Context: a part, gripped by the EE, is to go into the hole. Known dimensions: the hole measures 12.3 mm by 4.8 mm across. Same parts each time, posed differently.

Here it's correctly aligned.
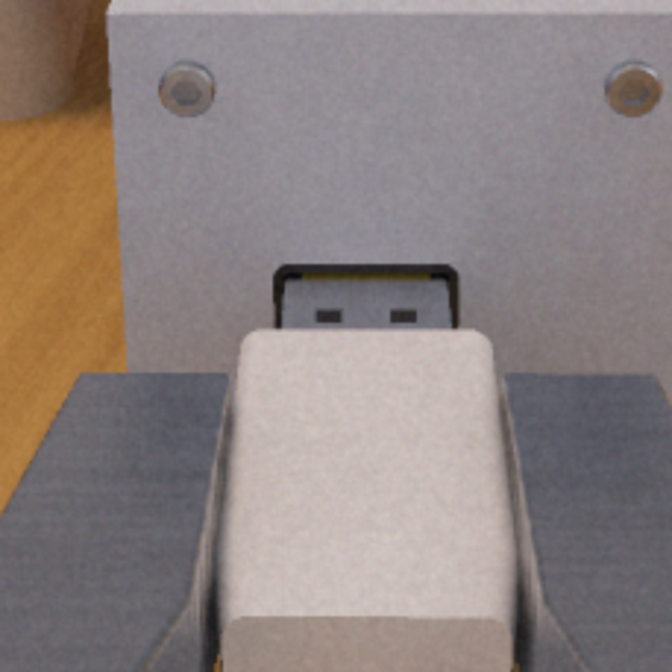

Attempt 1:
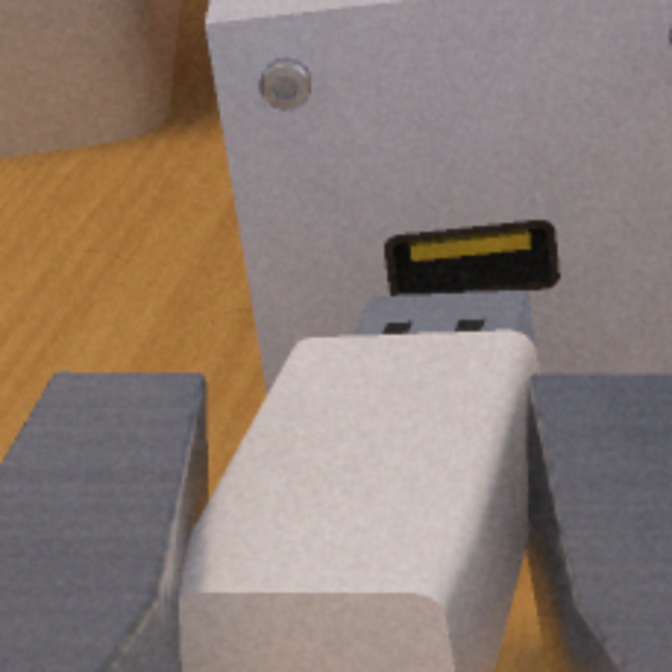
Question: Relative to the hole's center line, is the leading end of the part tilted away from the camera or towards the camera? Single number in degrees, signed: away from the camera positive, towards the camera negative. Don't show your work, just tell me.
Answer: 3.9

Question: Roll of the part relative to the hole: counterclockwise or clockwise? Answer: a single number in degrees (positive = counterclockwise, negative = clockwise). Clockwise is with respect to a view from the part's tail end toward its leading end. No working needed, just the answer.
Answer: 2.3

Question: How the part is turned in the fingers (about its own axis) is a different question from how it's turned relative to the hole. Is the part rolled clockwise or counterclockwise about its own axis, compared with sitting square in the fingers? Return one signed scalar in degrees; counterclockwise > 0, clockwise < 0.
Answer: 9.0

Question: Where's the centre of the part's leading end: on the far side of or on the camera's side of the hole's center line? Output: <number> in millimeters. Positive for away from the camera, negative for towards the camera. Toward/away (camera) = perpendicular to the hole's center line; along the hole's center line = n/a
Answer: -1.7
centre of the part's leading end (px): [452, 319]
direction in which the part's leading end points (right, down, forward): [0.24, -0.33, 0.91]

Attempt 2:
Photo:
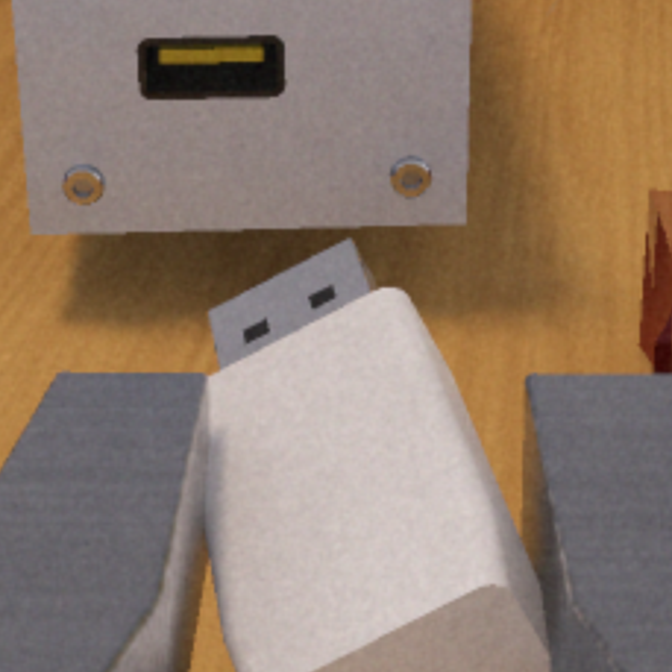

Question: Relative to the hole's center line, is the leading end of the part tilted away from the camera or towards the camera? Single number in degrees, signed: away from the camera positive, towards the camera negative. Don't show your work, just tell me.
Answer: -1.6

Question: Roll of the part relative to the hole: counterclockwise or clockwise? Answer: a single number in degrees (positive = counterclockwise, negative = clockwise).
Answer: 25.8

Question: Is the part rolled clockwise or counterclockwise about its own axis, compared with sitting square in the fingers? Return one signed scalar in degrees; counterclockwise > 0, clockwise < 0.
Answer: 25.6

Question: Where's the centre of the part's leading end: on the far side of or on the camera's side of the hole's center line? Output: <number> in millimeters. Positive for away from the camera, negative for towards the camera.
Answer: 1.4
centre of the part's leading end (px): [291, 295]
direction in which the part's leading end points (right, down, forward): [-0.17, -0.41, 0.90]

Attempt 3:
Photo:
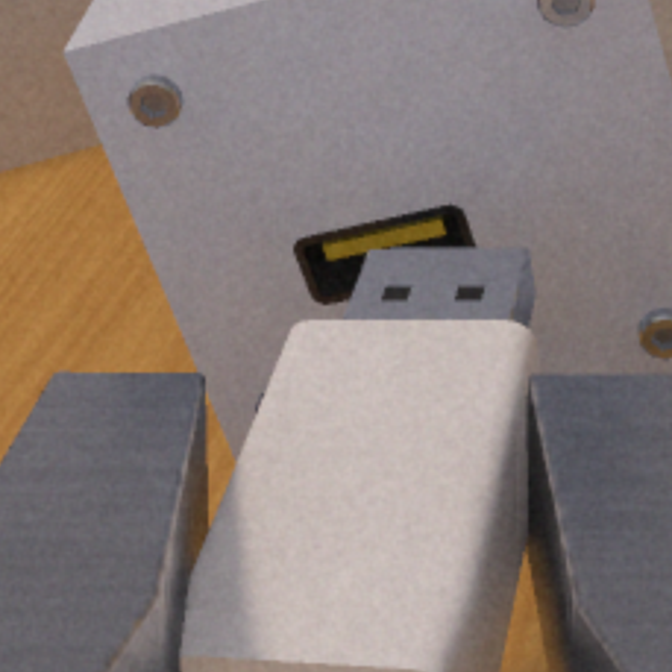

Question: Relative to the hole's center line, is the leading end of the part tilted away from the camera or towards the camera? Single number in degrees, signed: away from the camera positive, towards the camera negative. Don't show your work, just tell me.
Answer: -5.6

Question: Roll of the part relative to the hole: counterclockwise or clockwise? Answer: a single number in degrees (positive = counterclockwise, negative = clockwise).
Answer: -8.7

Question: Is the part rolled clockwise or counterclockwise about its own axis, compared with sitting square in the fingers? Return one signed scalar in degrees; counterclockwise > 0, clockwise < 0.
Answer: 9.9

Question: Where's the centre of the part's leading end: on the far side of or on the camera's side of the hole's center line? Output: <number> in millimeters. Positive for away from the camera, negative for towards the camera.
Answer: -3.1
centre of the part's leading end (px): [452, 271]
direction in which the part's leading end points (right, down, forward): [0.24, -0.50, 0.83]

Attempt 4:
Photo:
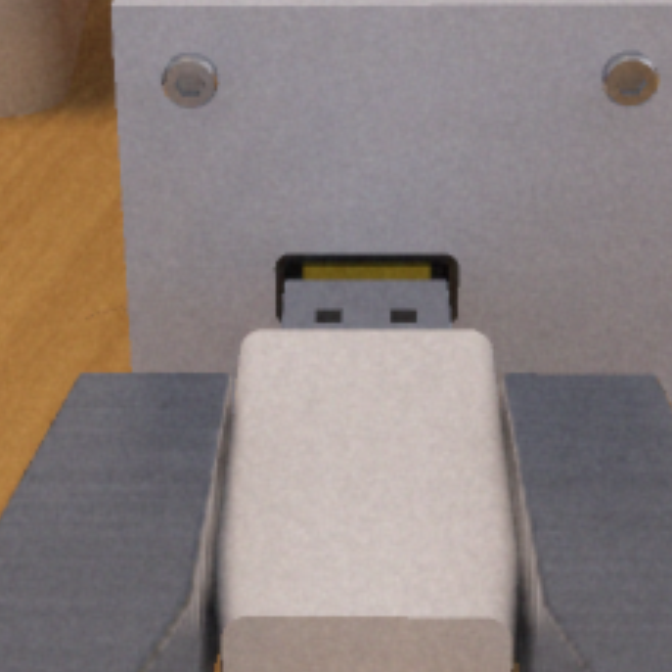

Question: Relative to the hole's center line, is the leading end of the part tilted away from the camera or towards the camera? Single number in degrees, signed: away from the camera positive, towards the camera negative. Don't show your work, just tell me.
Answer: -0.1

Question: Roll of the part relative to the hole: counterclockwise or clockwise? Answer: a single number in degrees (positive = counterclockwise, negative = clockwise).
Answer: 0.0

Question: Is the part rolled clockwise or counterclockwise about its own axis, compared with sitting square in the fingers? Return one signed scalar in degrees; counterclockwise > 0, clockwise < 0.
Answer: 0.0

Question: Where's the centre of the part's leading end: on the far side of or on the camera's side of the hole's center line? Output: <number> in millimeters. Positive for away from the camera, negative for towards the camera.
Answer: -0.1
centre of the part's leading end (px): [366, 304]
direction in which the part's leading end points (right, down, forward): [0.02, -0.38, 0.93]
